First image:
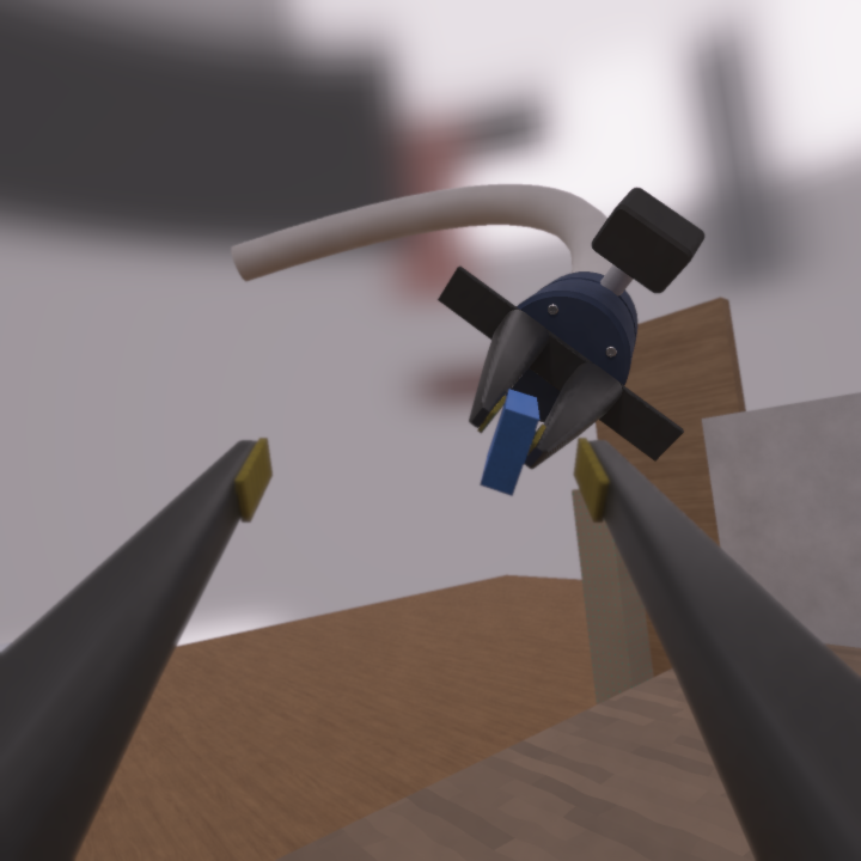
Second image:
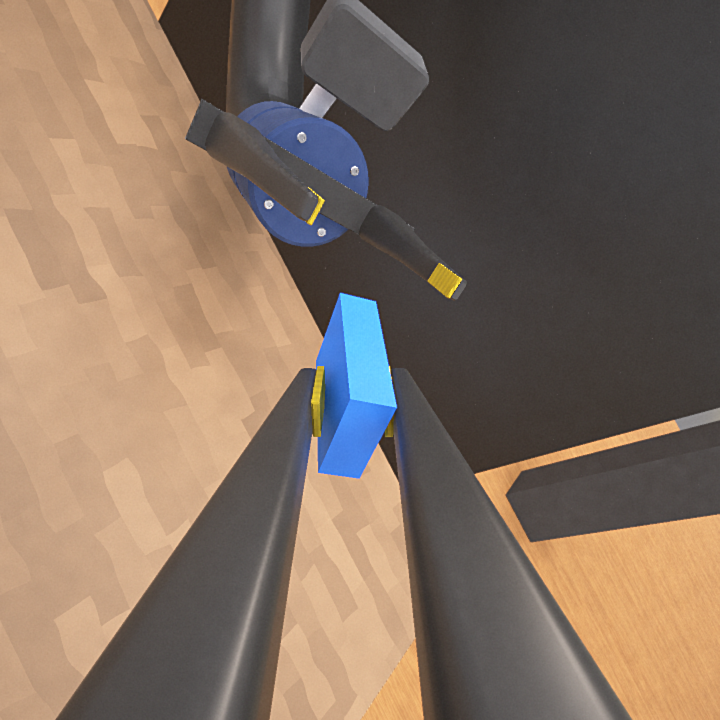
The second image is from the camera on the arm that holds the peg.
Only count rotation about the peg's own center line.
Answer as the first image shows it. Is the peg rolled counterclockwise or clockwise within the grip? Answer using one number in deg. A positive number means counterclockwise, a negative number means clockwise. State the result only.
19

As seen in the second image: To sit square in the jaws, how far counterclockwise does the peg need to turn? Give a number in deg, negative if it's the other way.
19
